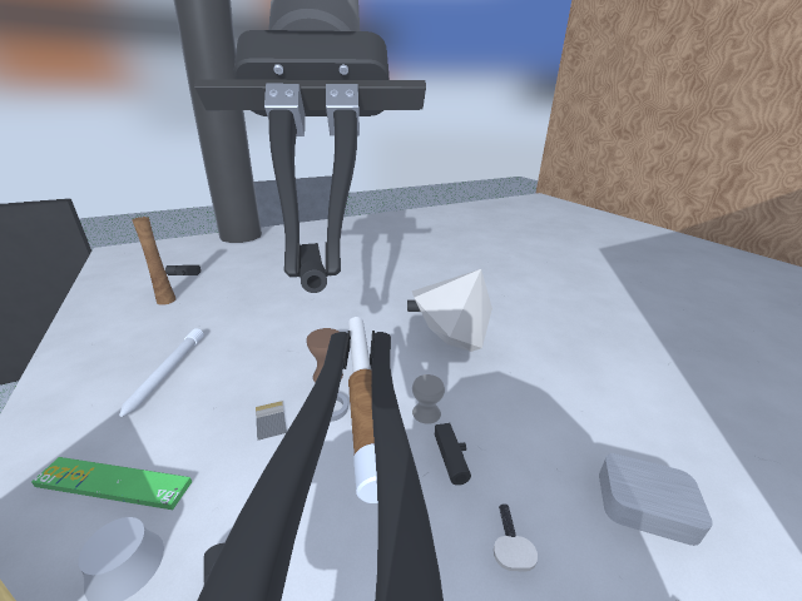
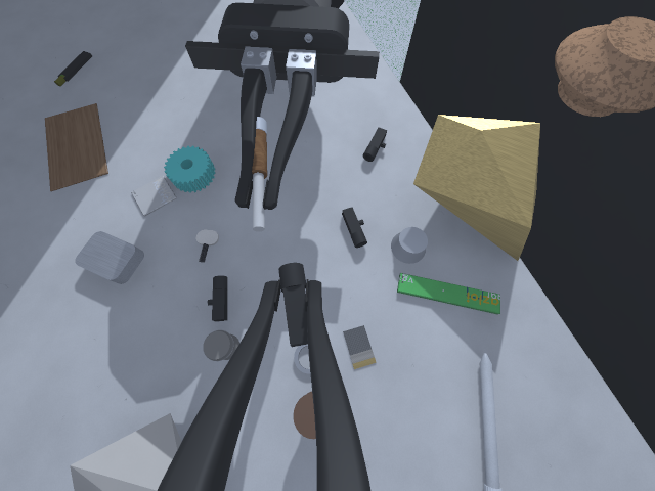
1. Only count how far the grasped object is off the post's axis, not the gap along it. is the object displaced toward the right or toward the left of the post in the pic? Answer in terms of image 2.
toward the right
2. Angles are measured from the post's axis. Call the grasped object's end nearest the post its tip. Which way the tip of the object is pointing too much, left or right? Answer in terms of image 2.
It points too much to the left.
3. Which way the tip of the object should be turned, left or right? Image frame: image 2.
It should be turned to the right.
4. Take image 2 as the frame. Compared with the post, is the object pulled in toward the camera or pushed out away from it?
Pulled in
